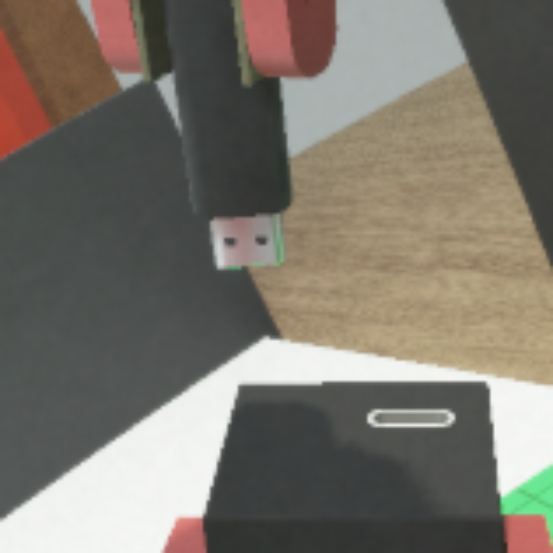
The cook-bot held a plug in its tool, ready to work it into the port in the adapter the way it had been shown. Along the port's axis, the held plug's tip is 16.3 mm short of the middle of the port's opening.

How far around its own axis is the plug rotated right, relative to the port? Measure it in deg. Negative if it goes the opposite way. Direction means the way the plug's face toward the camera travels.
+1
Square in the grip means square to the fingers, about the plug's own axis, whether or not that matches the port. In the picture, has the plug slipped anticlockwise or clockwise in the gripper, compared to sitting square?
anticlockwise
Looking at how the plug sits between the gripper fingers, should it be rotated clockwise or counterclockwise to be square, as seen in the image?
Clockwise
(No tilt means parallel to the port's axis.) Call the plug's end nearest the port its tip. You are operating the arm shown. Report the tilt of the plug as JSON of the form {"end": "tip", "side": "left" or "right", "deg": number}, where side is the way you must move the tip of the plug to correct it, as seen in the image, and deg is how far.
{"end": "tip", "side": "left", "deg": 3}
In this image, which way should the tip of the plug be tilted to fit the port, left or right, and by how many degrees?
Left, 3 degrees
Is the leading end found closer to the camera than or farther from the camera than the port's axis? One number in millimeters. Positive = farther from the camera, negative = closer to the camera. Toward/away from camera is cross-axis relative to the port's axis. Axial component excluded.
+10.0
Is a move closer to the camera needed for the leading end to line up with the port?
yes
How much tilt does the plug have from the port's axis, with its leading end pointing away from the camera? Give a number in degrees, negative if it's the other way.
+3
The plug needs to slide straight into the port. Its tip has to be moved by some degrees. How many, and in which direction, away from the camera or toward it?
3 degrees, toward the camera.
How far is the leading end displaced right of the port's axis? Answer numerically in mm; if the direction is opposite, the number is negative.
-17.8
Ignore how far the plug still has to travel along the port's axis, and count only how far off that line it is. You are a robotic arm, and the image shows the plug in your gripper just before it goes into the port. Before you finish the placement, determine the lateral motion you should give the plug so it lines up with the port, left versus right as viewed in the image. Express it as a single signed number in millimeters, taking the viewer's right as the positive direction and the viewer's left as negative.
+17.8 mm
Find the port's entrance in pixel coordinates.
[411, 418]
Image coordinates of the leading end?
[251, 262]
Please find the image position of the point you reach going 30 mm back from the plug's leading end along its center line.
[219, 13]
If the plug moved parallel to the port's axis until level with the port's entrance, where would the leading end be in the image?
[260, 385]
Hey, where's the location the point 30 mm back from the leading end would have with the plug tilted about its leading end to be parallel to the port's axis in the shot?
[235, 9]
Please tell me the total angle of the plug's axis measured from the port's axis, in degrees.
5°
